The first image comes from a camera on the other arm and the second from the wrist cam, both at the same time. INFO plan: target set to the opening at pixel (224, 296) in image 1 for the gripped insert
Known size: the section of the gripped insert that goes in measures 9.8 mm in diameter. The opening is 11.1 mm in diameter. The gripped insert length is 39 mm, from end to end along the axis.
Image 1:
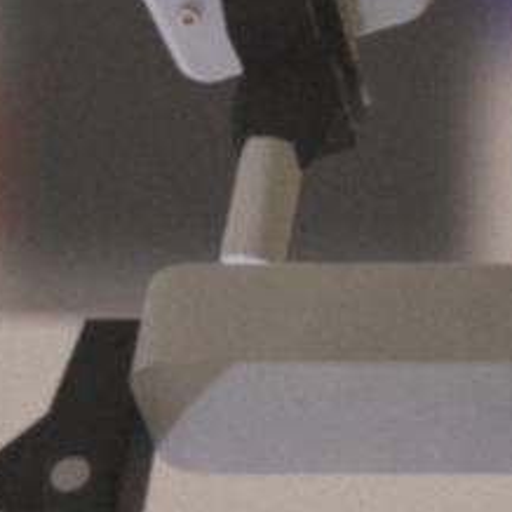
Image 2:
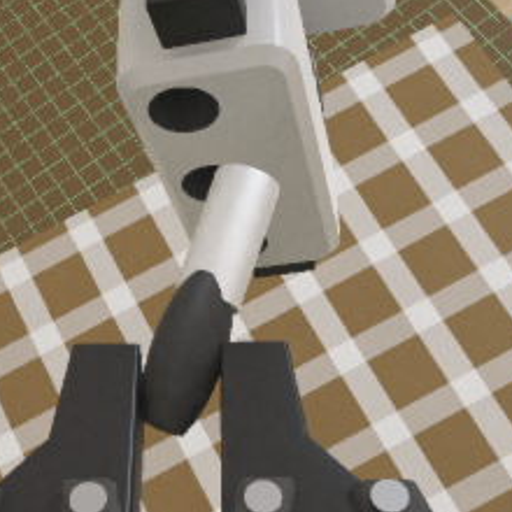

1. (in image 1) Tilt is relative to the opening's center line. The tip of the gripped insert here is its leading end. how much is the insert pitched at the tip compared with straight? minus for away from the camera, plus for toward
-24°
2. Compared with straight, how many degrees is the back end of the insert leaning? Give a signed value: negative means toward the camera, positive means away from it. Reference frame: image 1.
-24°
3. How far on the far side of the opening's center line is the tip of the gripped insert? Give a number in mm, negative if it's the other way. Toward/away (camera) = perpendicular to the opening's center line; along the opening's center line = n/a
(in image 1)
9.0
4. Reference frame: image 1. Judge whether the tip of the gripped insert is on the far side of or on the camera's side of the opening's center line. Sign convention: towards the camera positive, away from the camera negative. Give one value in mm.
-9.0
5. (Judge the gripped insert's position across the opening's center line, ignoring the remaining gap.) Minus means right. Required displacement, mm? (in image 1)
3.3 mm
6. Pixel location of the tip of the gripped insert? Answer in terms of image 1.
(251, 266)
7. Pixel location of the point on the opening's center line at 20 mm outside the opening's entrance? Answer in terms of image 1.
(239, 192)
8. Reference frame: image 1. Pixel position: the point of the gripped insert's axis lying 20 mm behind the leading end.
(274, 148)
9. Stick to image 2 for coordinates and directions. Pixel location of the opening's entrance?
(183, 110)
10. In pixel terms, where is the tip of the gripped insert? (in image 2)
(248, 178)
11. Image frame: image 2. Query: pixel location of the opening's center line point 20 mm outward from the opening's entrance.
(184, 220)
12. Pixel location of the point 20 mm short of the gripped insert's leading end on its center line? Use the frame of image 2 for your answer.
(205, 304)
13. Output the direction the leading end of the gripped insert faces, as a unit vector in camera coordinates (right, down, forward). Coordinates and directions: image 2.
[0.32, -0.92, 0.20]
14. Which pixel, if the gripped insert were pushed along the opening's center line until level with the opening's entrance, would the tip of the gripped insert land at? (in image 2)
(246, 105)
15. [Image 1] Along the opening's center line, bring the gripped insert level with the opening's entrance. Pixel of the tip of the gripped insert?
(242, 337)
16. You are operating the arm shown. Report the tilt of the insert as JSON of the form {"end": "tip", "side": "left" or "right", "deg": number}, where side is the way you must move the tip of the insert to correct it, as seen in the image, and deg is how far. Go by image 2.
{"end": "tip", "side": "left", "deg": 20}
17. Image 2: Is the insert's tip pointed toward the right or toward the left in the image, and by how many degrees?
Toward the right, 20°
